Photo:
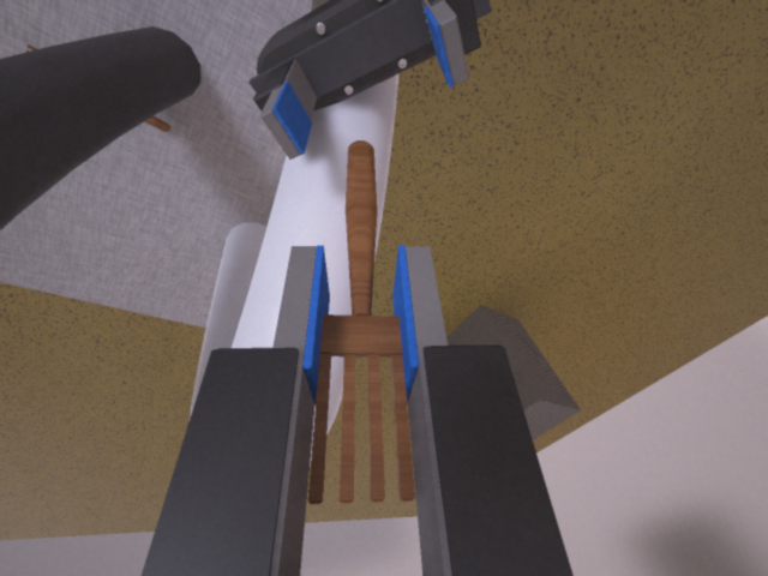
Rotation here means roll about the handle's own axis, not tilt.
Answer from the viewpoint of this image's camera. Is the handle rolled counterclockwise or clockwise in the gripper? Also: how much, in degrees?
3.5 degrees clockwise

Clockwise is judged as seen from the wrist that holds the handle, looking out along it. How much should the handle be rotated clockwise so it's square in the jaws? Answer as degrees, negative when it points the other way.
-3.5

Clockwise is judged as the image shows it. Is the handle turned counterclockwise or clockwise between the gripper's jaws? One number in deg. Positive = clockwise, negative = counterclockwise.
3.5

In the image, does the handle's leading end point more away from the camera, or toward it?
away
